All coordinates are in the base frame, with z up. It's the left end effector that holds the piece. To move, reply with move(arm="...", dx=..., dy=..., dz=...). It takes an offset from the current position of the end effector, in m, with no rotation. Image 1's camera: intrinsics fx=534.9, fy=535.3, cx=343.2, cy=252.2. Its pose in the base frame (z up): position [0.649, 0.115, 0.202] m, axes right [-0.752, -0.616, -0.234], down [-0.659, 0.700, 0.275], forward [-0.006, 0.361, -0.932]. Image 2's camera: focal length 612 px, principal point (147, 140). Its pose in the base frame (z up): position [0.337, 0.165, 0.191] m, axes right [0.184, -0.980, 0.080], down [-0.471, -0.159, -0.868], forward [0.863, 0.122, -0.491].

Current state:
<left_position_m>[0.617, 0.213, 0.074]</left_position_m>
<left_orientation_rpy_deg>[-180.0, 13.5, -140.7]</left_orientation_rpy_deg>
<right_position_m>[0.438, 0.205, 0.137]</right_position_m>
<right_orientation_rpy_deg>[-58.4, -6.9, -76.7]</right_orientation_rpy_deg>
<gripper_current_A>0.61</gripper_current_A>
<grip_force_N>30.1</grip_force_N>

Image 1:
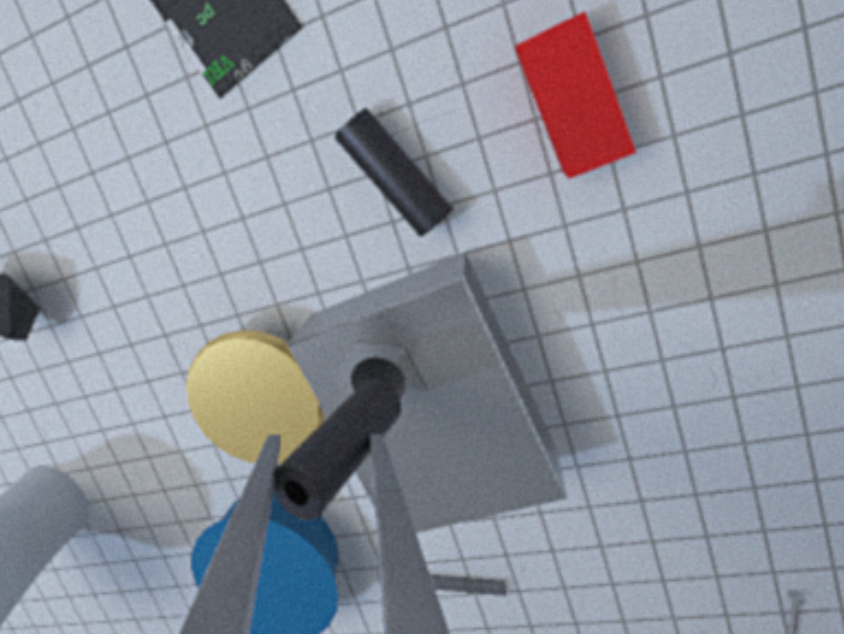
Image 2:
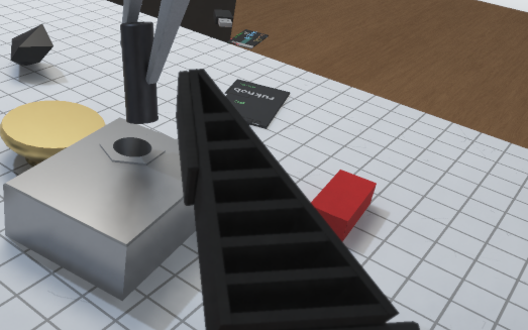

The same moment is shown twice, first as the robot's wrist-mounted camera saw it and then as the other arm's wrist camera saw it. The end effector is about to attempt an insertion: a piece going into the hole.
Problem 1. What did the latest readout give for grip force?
30.1 N
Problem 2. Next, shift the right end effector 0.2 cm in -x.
move(arm="right", dx=-0.002, dy=0.000, dz=0.000)
